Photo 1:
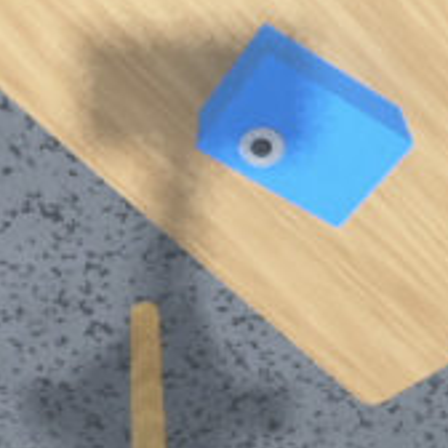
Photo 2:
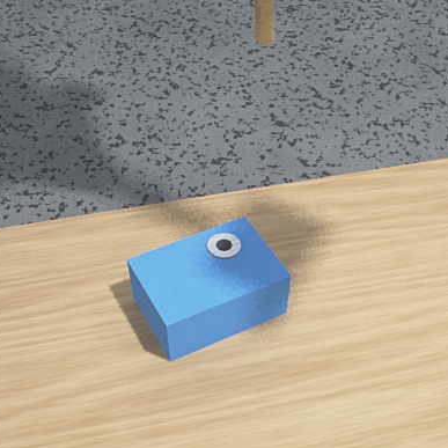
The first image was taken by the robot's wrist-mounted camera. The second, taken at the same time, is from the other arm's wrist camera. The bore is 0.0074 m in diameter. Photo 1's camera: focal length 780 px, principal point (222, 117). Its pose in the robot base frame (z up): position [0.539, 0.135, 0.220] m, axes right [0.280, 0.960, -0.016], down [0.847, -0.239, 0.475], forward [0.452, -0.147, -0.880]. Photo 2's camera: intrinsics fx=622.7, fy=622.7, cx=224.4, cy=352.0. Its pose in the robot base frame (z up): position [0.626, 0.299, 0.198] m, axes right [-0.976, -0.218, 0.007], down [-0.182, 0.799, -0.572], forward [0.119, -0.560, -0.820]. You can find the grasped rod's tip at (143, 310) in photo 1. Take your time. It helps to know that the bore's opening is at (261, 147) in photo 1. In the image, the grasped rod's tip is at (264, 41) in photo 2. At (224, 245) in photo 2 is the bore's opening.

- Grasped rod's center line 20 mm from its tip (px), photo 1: (146, 374)
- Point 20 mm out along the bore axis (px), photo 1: (263, 180)
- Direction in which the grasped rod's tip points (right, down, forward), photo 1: [-0.11, -0.49, 0.87]
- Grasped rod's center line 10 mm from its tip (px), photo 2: (264, 15)
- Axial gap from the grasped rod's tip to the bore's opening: 77.3 mm
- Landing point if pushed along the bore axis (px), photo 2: (254, 203)
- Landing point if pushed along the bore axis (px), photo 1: (168, 148)
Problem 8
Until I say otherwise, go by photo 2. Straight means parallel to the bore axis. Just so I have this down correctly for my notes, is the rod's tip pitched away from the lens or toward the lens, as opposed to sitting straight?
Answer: Away
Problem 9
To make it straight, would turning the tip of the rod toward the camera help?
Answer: Yes
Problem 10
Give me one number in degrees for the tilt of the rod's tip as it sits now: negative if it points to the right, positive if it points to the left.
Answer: -4.0°
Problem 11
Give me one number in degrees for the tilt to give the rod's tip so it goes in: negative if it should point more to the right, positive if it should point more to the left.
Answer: +4.0°
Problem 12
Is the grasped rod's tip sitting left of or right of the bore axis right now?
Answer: Right
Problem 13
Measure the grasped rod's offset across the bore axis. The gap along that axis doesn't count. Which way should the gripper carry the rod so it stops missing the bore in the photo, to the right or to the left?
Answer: It should carry it to the left.
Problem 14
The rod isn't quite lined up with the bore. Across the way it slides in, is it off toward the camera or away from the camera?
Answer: away
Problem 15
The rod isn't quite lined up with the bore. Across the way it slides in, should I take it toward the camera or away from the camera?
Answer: toward
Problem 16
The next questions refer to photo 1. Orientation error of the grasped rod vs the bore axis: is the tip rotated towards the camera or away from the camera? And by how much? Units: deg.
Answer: 0.5° towards
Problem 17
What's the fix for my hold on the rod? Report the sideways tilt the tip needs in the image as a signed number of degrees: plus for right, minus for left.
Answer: 7.3°
